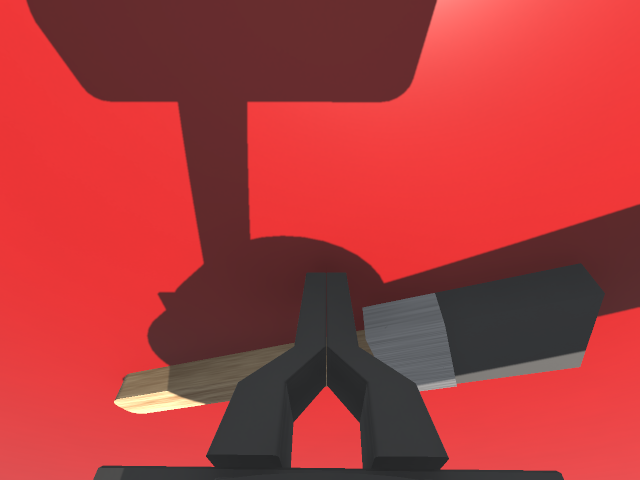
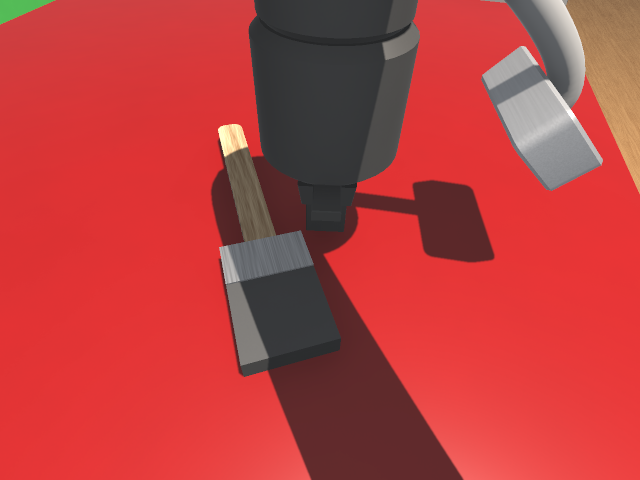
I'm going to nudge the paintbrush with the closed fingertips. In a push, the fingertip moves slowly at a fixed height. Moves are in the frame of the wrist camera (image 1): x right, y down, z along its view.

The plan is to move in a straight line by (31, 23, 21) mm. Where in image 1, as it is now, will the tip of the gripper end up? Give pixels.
(404, 346)

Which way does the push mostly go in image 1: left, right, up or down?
right

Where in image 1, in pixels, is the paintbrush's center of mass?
(365, 356)

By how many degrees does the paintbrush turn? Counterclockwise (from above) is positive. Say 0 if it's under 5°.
-11

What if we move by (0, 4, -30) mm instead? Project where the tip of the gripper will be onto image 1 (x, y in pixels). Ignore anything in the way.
(328, 335)

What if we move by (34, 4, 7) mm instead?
(423, 303)
